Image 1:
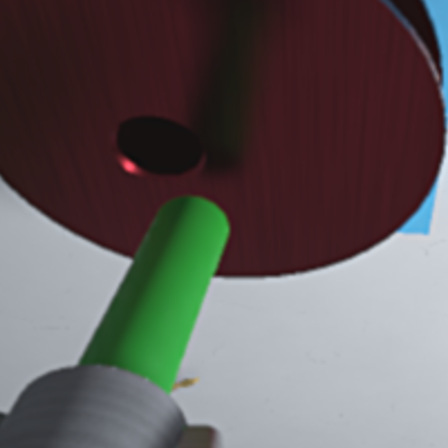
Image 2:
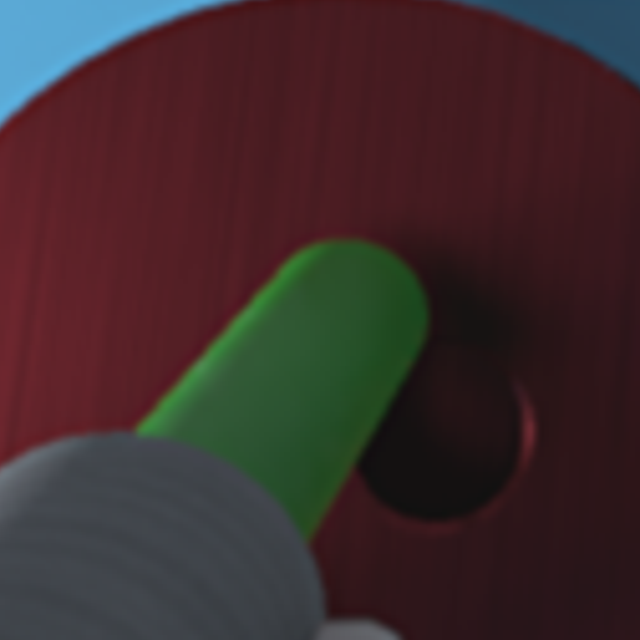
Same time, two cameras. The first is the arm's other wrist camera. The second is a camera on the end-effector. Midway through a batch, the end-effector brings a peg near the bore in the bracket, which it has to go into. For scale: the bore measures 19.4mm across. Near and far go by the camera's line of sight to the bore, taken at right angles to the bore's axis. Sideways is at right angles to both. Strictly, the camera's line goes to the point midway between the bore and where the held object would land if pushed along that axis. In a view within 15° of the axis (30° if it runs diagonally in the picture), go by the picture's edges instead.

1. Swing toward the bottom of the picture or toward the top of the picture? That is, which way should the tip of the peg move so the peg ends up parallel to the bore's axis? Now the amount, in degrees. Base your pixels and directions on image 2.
Down, 15.2°
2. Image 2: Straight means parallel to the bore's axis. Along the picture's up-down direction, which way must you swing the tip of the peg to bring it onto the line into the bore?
Downward
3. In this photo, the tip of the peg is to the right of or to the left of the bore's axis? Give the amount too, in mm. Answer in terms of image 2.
Left, 7.4 mm
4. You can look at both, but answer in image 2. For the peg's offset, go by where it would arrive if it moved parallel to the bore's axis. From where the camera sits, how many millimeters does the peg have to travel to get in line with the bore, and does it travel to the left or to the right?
7.4 mm, to the right
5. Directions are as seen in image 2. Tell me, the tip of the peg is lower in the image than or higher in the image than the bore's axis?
Higher
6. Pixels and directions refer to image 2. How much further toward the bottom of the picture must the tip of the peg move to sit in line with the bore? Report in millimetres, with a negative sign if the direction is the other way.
14.4
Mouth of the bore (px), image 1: [158, 150]
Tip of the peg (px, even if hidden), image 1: [193, 223]
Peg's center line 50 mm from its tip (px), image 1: [114, 400]
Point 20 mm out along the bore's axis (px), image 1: [132, 218]
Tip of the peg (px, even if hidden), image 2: [350, 312]
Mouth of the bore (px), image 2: [435, 434]
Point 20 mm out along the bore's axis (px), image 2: [392, 475]
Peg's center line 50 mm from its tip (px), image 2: [159, 575]
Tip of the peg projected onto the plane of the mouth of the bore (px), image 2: [373, 301]
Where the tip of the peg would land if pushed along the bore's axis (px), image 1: [202, 192]
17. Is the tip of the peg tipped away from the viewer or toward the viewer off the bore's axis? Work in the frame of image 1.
Away
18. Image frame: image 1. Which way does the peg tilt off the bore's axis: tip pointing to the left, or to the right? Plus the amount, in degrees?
Right, 5.4°
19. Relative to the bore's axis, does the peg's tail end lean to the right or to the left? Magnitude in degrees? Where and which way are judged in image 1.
Left, 5.4°
